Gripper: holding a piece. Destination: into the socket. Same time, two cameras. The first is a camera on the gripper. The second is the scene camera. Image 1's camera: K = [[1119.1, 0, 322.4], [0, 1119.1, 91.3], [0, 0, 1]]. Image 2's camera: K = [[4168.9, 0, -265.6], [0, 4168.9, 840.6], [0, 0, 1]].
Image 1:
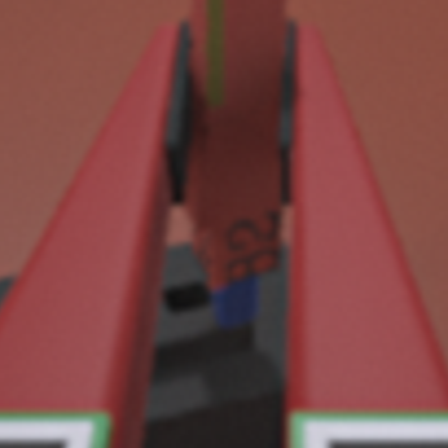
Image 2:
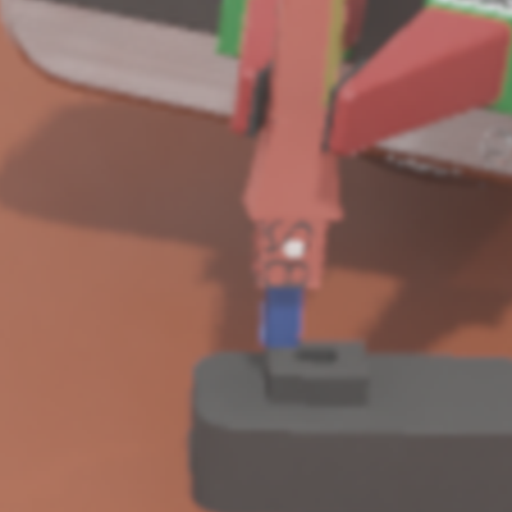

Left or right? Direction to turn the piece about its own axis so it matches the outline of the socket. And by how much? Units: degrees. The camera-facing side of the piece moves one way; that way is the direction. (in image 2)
Can't tell exactly from this view: somewhere between 33 degrees left and 1 degree left. A closer look or another angle would help.
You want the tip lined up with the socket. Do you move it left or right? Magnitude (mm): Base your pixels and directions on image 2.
5.3 mm right
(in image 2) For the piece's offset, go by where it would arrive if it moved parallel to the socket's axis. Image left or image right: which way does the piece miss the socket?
Image left
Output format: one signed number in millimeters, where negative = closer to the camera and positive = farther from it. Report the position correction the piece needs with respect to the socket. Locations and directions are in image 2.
-3.6
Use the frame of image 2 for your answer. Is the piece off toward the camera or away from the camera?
away from the camera
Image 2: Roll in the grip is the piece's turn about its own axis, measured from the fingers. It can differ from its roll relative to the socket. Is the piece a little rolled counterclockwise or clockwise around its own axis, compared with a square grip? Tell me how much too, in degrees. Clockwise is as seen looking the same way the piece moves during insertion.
Can't tell exactly from this view: somewhere between 7 degrees counterclockwise and 39 degrees counterclockwise. I'd look again from closer, or from another side.
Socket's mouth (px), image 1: (187, 297)
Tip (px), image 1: (235, 312)
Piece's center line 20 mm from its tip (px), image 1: (236, 195)
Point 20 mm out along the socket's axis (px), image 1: (187, 178)
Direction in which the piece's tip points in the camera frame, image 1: [-0.06, 0.77, 0.63]
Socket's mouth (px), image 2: (316, 355)
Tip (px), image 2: (279, 342)
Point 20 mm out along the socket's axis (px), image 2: (326, 222)
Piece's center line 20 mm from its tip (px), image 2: (292, 209)
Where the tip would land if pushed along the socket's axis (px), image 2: (279, 343)
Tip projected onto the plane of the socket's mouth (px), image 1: (235, 313)
